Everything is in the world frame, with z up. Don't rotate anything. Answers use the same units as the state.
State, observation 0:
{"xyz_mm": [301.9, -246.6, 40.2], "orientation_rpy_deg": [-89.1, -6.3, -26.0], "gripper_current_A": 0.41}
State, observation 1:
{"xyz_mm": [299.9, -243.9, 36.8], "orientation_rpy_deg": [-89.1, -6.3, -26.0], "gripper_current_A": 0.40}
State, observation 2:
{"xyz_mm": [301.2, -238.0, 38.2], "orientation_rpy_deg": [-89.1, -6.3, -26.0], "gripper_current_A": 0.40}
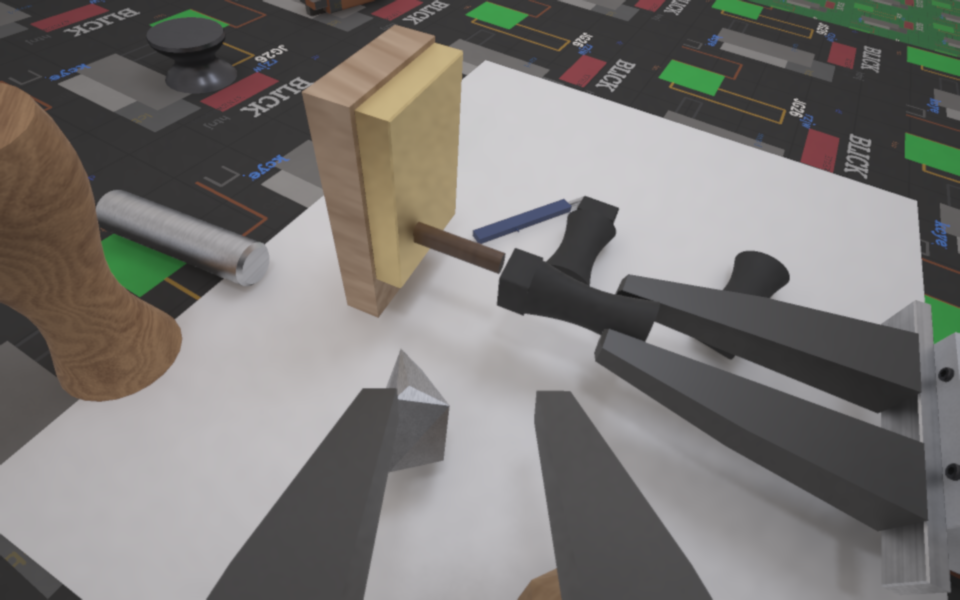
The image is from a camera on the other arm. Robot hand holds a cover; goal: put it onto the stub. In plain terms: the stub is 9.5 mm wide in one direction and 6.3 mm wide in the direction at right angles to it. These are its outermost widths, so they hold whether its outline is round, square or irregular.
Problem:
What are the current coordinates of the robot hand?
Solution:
[301.2, -238.0, 38.2]

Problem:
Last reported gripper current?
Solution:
0.40 A
